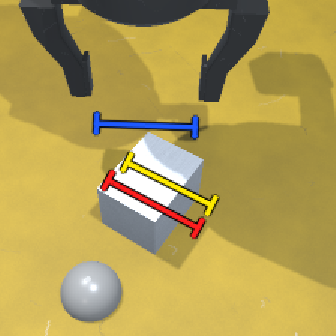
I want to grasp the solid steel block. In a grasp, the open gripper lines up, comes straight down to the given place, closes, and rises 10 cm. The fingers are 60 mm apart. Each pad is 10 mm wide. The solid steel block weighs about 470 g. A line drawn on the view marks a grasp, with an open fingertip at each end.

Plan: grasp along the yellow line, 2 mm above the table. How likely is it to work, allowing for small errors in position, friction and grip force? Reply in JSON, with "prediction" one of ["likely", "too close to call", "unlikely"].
{"prediction": "likely"}
